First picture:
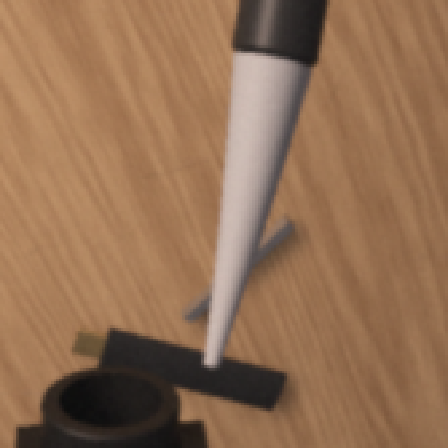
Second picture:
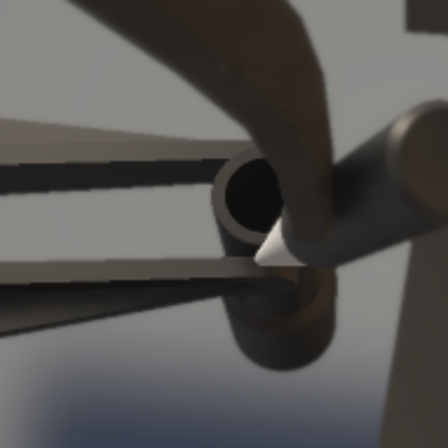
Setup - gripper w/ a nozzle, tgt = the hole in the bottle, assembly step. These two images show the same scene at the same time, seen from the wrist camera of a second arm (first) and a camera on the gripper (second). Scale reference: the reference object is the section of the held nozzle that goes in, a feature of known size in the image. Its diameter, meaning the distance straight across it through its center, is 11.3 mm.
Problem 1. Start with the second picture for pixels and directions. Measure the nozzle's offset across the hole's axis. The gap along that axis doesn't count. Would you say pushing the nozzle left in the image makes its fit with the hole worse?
Yes
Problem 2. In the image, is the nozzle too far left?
Yes
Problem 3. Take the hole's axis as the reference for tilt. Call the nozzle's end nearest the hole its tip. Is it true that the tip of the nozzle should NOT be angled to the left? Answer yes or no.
yes
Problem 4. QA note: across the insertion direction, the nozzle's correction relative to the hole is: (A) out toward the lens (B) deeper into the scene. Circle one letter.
B
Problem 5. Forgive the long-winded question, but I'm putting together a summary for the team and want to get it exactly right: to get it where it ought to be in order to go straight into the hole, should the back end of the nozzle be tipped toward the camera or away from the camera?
Away
